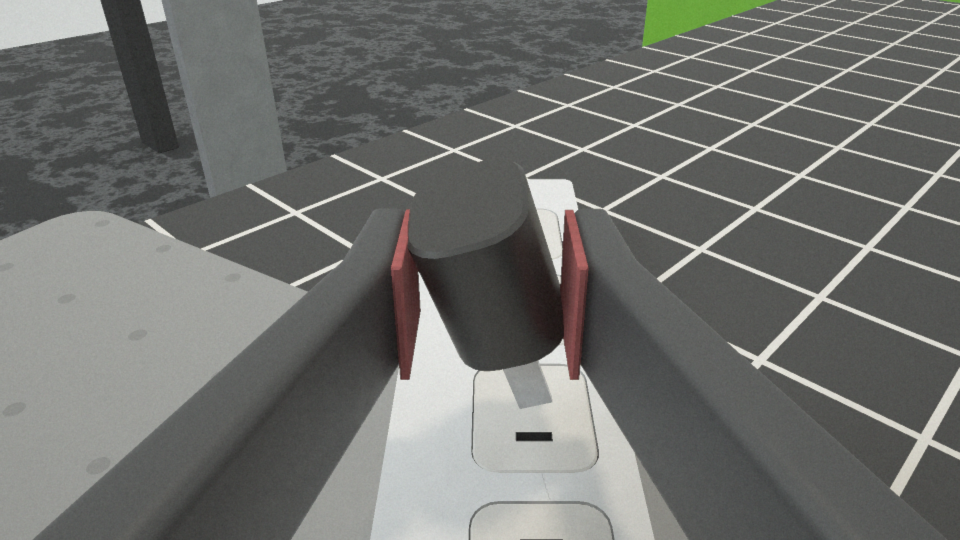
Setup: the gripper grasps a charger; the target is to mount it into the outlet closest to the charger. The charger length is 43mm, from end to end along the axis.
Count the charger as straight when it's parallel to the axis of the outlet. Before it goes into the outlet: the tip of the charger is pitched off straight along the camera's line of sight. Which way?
Away from the lens

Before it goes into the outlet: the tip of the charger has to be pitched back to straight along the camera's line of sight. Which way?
Toward the lens

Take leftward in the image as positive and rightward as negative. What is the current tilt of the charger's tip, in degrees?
-16°

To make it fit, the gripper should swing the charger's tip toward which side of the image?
Left

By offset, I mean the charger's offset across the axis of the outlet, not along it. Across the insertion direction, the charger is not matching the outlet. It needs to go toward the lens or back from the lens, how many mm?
Back from the lens, 1.5 mm.

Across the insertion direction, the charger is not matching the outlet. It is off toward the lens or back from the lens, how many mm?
Toward the lens, 1.5 mm.
